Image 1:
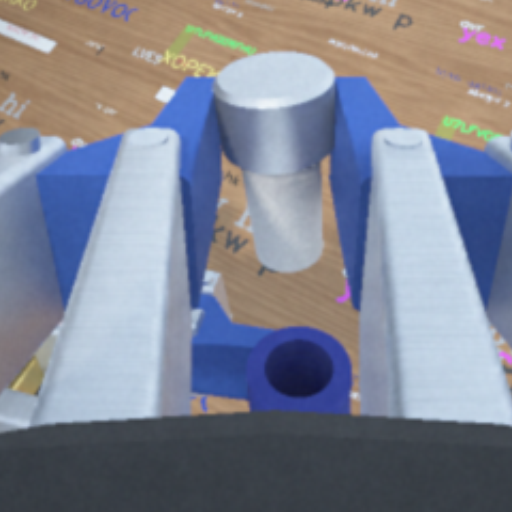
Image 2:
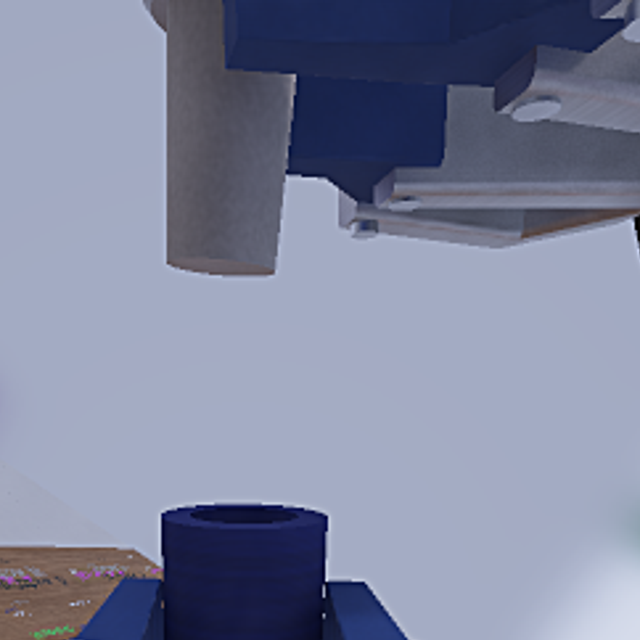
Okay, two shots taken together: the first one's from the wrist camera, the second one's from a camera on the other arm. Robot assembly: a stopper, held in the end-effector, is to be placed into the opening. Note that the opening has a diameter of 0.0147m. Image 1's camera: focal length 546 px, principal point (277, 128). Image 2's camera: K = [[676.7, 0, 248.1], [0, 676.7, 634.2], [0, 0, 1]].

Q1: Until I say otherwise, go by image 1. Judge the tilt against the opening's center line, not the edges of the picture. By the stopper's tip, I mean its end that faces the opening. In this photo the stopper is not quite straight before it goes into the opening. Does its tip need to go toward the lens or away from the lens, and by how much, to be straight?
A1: Toward the lens, 3°

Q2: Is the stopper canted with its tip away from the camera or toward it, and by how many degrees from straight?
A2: Tip away from the camera, 3°

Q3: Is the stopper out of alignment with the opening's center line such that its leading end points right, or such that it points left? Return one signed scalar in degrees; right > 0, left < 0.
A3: 3

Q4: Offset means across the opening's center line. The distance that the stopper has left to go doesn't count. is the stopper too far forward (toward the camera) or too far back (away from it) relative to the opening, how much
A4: too far back, 3.4 mm

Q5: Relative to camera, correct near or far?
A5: Near

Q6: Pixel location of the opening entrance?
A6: (298, 367)

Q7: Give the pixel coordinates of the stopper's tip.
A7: (289, 247)

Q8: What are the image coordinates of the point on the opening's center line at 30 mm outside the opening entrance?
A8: (296, 256)

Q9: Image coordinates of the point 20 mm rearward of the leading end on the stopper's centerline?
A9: (280, 161)

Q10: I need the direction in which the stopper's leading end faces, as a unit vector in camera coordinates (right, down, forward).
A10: [0.08, 0.86, 0.50]

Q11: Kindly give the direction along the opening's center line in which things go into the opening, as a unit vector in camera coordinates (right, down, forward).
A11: [0.03, 0.89, 0.46]

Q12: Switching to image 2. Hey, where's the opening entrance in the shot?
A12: (244, 515)

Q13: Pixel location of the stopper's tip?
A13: (221, 268)

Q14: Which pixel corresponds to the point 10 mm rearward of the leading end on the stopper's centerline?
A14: (226, 168)

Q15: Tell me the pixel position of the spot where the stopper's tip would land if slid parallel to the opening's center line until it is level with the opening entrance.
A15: (221, 517)

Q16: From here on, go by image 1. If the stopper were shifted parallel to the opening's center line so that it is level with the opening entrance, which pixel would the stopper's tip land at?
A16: (292, 354)
